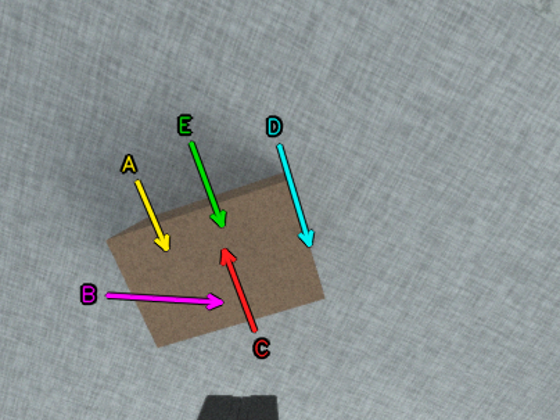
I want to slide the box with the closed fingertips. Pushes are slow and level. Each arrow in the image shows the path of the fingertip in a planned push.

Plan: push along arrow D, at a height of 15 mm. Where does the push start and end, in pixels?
From [279, 145] to [309, 244]

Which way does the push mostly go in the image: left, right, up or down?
down

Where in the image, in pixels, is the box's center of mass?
[226, 254]

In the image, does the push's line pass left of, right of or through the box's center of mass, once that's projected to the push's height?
Right of it

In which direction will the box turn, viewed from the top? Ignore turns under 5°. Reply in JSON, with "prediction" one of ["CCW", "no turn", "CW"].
{"prediction": "CW"}
